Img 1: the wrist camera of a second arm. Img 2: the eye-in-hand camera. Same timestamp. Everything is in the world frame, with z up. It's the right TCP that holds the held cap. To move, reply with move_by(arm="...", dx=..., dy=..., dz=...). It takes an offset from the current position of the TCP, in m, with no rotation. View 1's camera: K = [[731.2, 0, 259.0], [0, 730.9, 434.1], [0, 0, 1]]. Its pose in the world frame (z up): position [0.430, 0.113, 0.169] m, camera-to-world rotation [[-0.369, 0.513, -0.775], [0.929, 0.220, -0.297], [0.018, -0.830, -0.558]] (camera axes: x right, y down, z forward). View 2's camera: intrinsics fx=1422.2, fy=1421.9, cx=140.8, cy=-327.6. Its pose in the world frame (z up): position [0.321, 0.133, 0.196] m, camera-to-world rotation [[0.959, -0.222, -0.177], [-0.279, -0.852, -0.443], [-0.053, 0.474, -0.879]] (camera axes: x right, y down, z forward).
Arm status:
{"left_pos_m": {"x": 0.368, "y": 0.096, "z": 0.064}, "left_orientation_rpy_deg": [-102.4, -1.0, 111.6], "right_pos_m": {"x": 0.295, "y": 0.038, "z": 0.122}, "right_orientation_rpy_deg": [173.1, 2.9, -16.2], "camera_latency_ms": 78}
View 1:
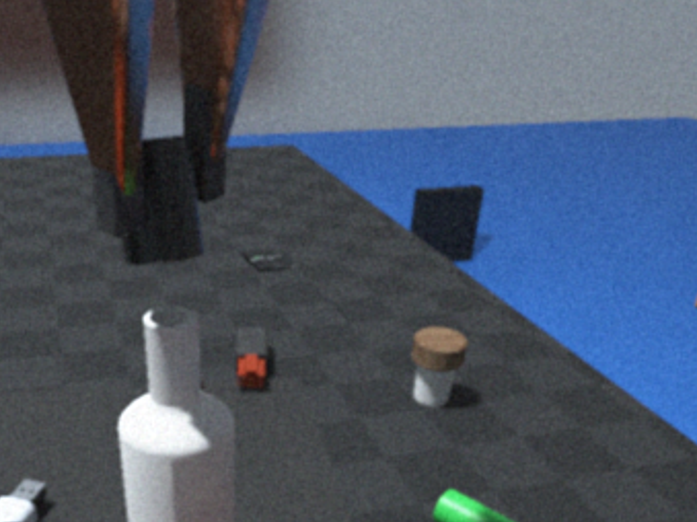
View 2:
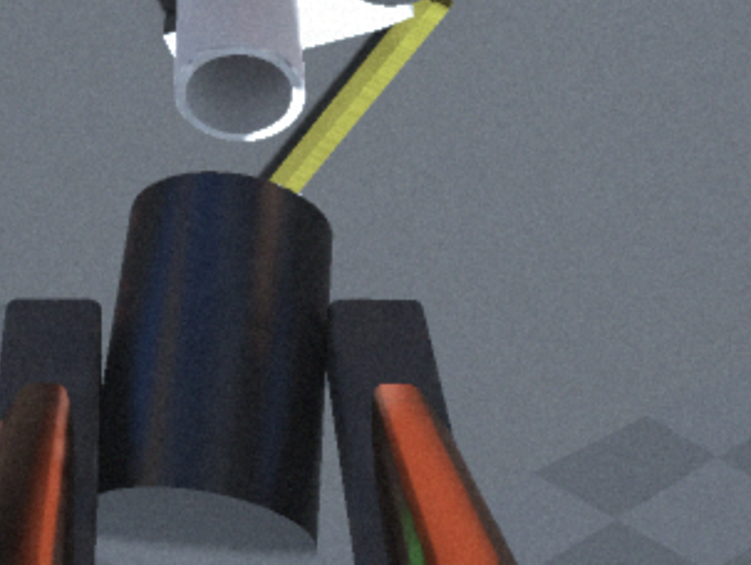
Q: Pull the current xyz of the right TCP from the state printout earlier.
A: {"x": 0.295, "y": 0.038, "z": 0.122}
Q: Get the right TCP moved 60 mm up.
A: move_by(arm="right", dx=0.000, dy=0.000, dz=0.060)
